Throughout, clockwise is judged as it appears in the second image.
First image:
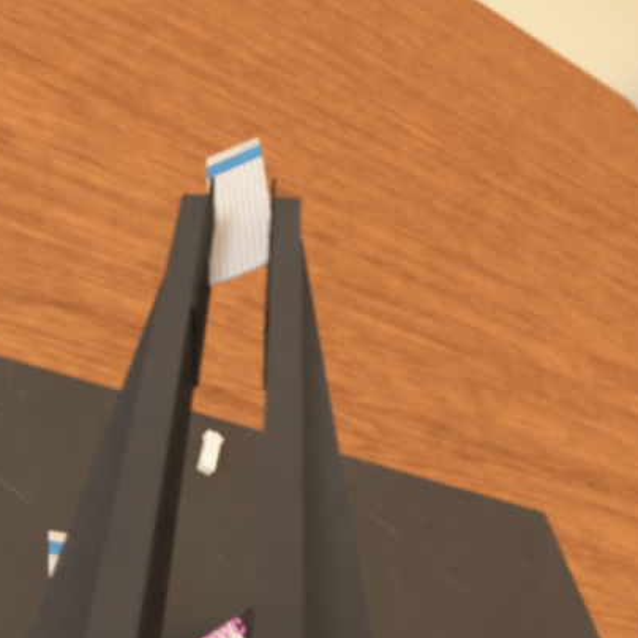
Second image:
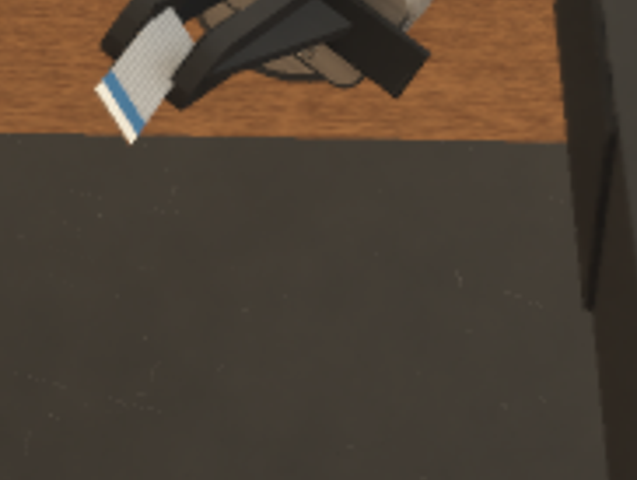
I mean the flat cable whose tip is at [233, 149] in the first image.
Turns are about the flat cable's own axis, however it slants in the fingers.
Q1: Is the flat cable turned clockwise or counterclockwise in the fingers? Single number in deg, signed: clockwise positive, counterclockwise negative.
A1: 25
